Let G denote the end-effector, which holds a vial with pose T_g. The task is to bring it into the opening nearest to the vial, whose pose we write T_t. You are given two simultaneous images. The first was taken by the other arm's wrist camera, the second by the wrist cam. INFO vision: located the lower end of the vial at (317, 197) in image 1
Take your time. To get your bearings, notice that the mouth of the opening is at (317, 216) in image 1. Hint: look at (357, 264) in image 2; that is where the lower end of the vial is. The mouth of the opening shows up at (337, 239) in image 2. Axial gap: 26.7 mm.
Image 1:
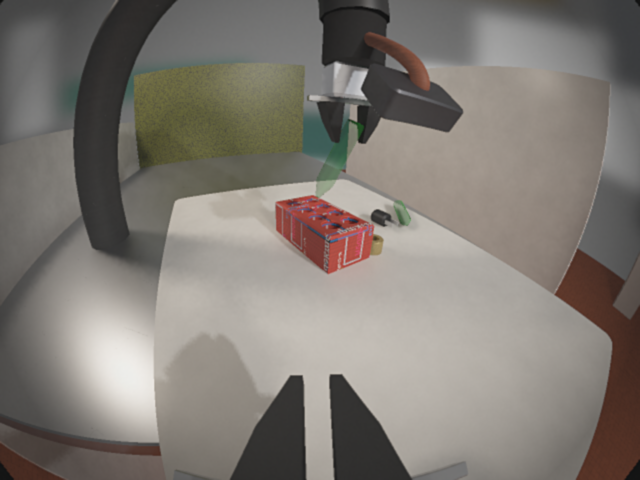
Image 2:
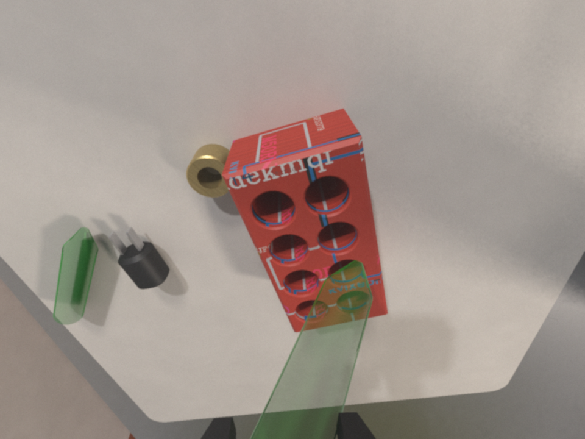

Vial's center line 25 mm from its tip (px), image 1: (327, 177)
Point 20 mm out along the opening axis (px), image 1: (318, 200)
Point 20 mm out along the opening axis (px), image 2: (344, 266)
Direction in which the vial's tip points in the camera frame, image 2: [0.40, -0.51, 0.76]
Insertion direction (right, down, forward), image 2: [-0.03, -0.57, 0.82]
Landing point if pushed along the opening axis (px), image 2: (346, 228)
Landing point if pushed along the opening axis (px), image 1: (316, 218)
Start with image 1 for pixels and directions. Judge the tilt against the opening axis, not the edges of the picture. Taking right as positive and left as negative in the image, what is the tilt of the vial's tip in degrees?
-24°
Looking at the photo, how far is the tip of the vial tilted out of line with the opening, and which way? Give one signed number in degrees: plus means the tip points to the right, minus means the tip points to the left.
-24°
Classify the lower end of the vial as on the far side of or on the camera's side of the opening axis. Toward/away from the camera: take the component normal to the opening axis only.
Camera's side
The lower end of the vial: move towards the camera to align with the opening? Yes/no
No
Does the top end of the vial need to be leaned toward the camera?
Yes
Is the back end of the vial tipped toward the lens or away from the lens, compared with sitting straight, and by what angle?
Away from the lens, 8°
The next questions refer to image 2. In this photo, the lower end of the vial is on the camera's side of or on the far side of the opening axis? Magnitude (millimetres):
5.8 mm to the camera's side
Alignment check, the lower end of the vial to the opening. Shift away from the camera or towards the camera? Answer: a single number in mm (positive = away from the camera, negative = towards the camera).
+5.8
